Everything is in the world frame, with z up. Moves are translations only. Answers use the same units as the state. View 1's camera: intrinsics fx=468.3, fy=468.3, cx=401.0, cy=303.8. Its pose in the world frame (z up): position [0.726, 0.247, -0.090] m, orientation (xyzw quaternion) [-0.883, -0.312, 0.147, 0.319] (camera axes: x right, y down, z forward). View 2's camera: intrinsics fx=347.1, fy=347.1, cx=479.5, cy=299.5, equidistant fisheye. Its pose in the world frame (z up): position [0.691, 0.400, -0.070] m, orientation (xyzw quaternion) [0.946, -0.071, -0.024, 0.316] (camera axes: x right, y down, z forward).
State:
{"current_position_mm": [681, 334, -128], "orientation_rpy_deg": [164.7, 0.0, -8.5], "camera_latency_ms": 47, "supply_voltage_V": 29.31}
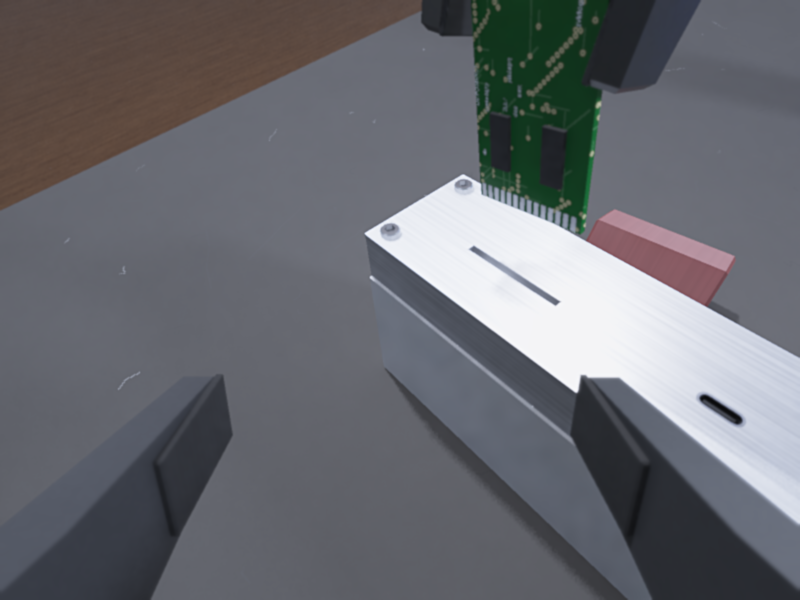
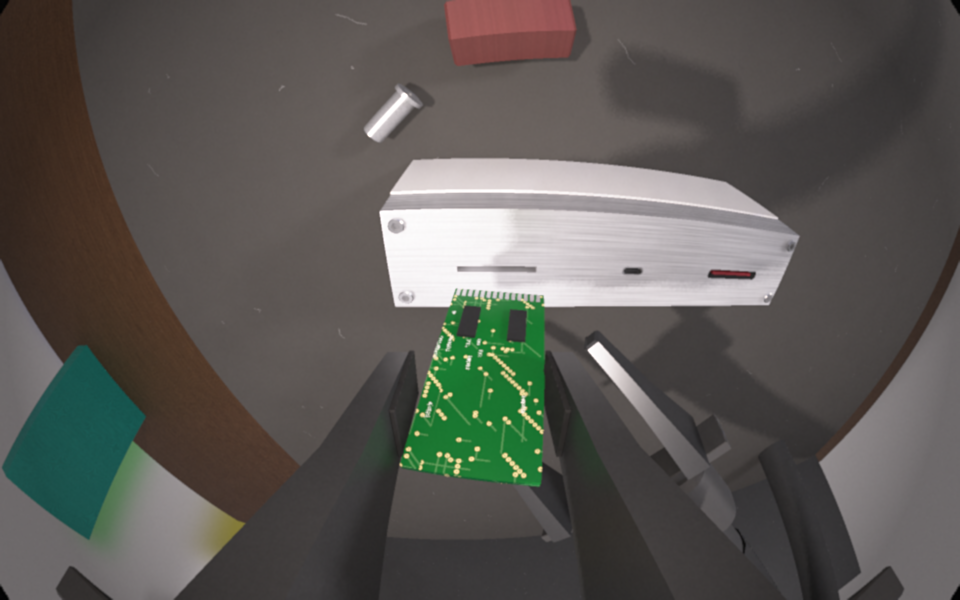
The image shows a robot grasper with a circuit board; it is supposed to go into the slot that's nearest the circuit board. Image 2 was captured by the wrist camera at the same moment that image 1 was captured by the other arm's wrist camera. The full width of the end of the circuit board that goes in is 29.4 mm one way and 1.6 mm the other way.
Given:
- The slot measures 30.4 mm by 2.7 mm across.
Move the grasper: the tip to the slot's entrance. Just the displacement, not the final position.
[0, -3, -19]
